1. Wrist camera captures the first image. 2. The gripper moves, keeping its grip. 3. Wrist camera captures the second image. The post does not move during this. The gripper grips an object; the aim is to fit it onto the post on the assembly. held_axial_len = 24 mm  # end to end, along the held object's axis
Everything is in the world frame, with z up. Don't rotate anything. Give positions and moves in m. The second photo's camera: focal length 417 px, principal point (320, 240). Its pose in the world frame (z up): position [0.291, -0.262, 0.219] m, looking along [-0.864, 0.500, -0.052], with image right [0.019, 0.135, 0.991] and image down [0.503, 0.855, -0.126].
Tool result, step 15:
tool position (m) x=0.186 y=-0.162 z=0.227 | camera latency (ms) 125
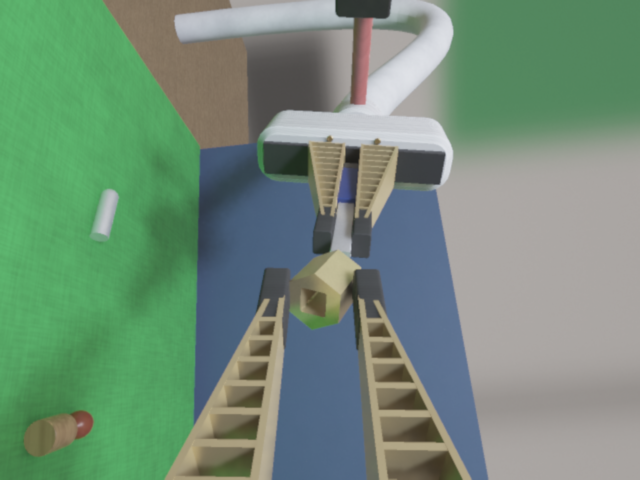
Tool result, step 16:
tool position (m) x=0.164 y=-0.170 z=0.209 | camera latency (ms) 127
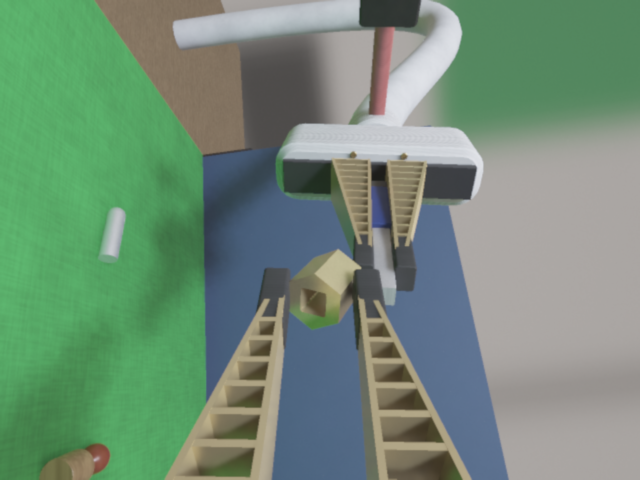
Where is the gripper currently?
x=0.164 y=-0.170 z=0.209
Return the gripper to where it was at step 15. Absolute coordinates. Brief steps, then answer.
Now at x=0.164 y=-0.170 z=0.209
Move by x=0.022 y=0.008 z=0.018
x: 0.164 + 0.022 = 0.186
y: -0.170 + 0.008 = -0.162
z: 0.209 + 0.018 = 0.227
So: x=0.186 y=-0.162 z=0.227
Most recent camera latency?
127 ms
